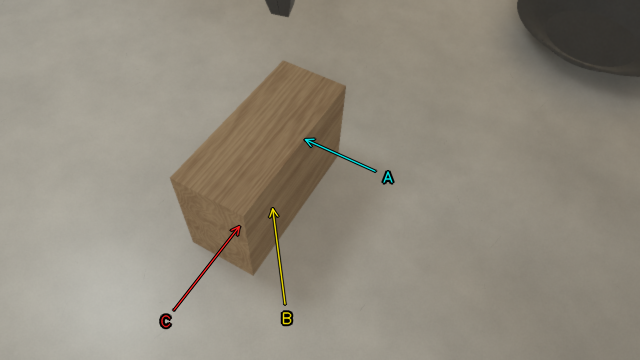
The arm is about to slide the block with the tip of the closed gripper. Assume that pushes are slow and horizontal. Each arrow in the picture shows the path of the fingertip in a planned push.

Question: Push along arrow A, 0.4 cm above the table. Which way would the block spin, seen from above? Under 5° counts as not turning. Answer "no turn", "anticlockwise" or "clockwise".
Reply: anticlockwise
